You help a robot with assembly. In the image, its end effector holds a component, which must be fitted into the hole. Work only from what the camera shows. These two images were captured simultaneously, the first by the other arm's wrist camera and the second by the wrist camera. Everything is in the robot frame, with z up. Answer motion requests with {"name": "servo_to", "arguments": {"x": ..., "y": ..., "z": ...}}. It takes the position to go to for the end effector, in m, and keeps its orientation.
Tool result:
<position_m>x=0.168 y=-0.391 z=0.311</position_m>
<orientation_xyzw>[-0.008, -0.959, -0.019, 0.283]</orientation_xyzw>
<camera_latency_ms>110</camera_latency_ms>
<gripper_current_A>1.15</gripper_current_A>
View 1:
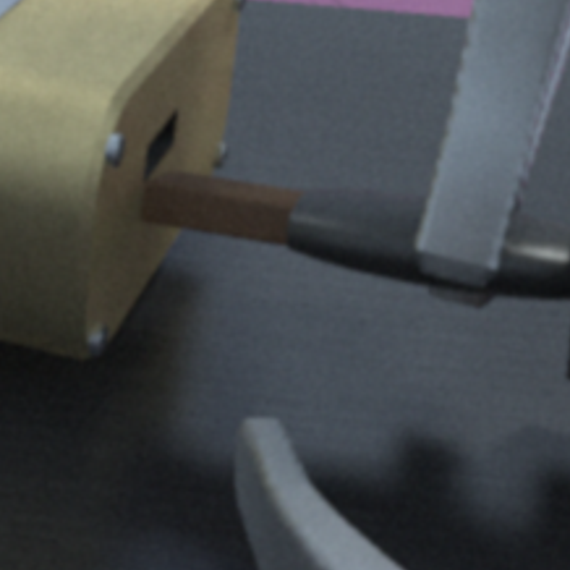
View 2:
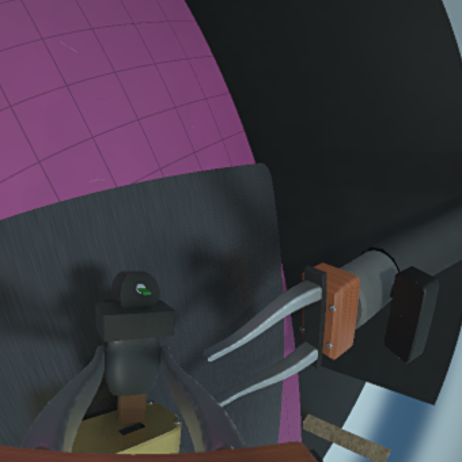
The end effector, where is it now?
x=0.168 y=-0.391 z=0.311

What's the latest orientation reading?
[-0.008, -0.959, -0.019, 0.283]
